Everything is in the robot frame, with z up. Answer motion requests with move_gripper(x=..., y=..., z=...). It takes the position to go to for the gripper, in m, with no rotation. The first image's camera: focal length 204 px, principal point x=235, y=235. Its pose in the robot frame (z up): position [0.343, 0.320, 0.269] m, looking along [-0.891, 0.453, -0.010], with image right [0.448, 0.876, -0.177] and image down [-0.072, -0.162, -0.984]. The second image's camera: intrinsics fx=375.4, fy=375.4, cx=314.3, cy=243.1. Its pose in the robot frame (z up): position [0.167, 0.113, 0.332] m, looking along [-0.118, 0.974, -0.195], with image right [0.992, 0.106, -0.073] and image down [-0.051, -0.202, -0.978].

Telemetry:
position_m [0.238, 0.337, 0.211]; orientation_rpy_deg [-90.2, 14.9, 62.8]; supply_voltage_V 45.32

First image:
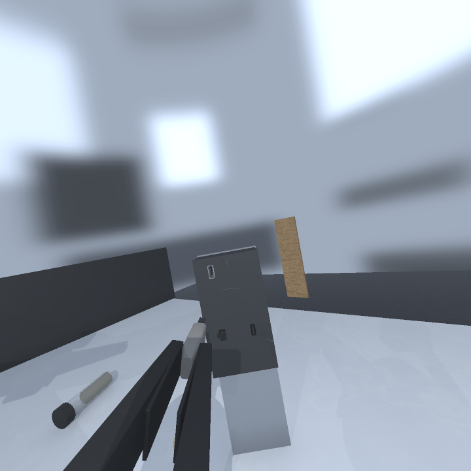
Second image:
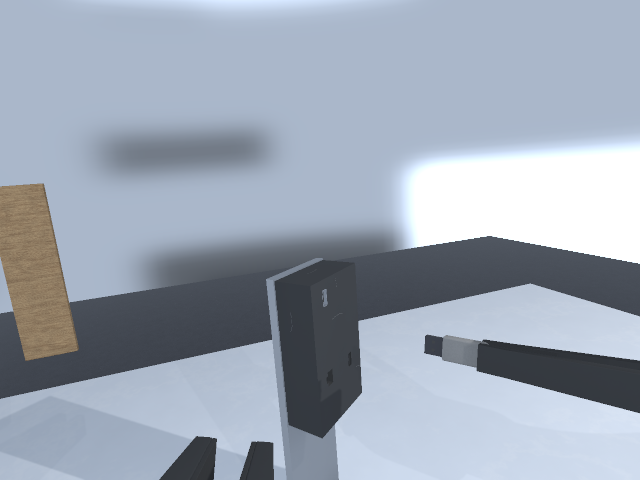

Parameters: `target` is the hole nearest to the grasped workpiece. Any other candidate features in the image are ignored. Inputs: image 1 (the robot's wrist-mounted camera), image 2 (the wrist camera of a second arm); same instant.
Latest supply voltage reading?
45.32 V
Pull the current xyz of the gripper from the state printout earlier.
[0.238, 0.337, 0.211]
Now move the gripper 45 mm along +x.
move_gripper(x=0.283, y=0.337, z=0.211)
